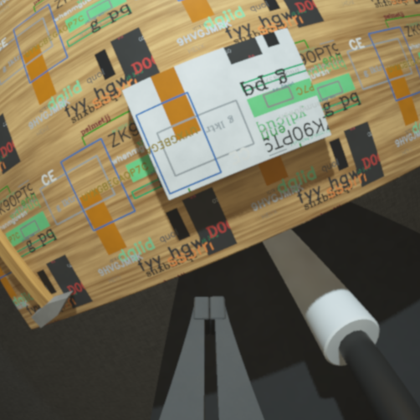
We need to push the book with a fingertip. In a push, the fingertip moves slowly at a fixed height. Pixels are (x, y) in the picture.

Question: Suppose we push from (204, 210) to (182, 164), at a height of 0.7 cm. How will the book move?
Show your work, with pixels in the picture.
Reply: In the picture, it goes mostly up.
The center of mass is at (228, 109).
The push's line passes left of the center of mass.
Pushing up, left of the center of mass, turns it clockwise.
Answer: It slides, and turns clockwise by about 15° (seen from above).
